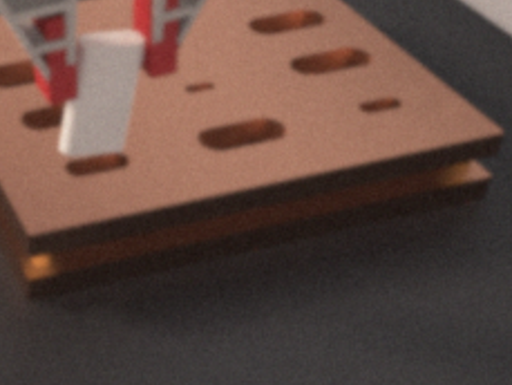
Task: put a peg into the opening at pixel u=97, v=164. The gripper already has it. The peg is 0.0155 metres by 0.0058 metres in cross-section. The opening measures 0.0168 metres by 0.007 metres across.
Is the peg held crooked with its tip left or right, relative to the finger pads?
left
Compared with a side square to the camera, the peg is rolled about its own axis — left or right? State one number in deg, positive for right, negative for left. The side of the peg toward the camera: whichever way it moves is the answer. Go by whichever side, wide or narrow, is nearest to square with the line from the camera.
29
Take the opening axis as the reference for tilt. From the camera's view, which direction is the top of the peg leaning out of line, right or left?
Right
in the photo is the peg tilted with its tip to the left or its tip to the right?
left
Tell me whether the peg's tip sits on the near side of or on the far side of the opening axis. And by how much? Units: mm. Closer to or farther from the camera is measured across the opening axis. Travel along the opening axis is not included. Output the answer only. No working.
13.8 mm to the near side
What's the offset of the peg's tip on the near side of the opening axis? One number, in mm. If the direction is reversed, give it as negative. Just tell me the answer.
13.8
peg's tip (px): (91, 147)
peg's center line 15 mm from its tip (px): (101, 92)
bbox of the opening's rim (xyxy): [65, 151, 130, 176]
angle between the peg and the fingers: 11 deg
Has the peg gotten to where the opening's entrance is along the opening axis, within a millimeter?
no
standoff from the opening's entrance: 15.4 mm
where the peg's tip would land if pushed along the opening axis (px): (89, 198)
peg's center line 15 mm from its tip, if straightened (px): (94, 93)
